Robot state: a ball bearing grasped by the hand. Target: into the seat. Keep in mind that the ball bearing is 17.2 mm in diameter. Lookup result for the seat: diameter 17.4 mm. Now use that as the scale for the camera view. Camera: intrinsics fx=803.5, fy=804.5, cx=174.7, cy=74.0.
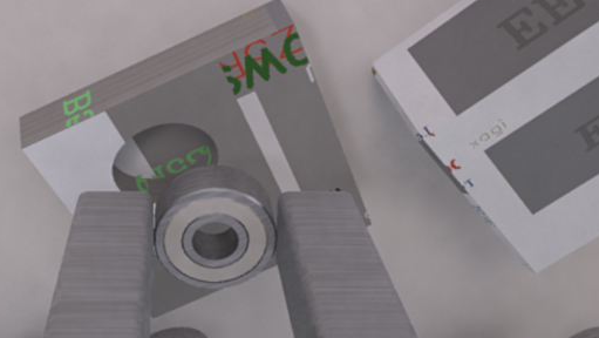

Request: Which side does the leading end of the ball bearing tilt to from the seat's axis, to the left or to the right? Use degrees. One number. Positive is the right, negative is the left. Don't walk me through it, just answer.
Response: +8
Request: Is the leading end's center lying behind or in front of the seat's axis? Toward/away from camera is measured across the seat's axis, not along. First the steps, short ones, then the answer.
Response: Leading end at [213, 215], seat at [165, 164]
Gap along the axis ≈ 14.6 mm
Pushed straight in, it lands at [192, 149]
Its miss has a component of 7.6 px toward the viewer
Scale that way ≈ 4.51 px/mm
Offset = 7.6 / 4.51 = 1.7 mm
So: in front
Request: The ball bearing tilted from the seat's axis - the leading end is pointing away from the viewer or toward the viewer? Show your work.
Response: If it were straight, the ball bearing would be seen about 49° from end-on
It's seen about 36° from end-on
Its back end leans 49 - 36 = 13° toward the viewer, so its leading end points away from the viewer
So: away
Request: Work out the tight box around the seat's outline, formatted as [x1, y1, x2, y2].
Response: [112, 123, 218, 203]
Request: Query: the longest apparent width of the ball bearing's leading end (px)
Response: 118
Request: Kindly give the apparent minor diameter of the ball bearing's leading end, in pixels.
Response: 97
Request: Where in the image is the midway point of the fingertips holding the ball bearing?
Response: [214, 224]
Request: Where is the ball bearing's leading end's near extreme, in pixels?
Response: [201, 166]
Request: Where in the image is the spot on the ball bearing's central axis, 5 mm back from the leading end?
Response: [214, 236]
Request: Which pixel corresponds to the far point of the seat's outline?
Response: [177, 200]
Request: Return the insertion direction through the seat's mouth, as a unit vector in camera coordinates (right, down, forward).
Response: [-0.20, -0.59, 0.78]
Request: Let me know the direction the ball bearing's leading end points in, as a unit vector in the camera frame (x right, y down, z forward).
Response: [0.00, -0.43, 0.90]
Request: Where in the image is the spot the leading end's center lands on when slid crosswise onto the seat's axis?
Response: [184, 232]
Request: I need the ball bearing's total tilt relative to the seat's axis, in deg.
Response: 16
